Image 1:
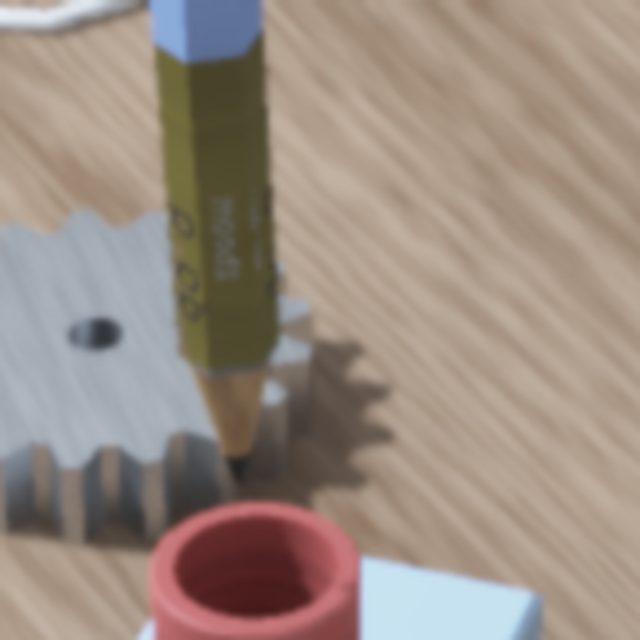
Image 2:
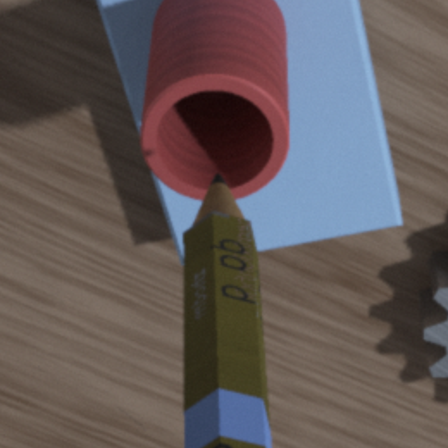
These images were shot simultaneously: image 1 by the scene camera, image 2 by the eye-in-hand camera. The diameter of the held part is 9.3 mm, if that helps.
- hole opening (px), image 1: [255, 566]
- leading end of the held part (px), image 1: [238, 479]
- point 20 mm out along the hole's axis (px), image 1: [252, 391]
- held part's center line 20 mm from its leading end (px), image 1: [225, 294]
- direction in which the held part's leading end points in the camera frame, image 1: [0.09, 0.70, 0.71]
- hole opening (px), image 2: [214, 141]
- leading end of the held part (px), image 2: [218, 176]
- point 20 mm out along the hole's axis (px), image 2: [211, 228]
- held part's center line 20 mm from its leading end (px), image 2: [221, 270]
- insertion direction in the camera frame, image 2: [0.00, -0.61, 0.79]
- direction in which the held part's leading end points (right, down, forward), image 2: [-0.04, -0.61, 0.79]
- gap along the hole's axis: 11 mm
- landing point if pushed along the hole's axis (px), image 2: [219, 131]
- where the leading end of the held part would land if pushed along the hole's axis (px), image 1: [240, 573]
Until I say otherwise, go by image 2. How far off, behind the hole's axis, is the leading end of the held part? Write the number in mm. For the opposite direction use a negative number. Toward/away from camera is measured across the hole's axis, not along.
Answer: -2
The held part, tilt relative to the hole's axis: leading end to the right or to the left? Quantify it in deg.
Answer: 2 deg left
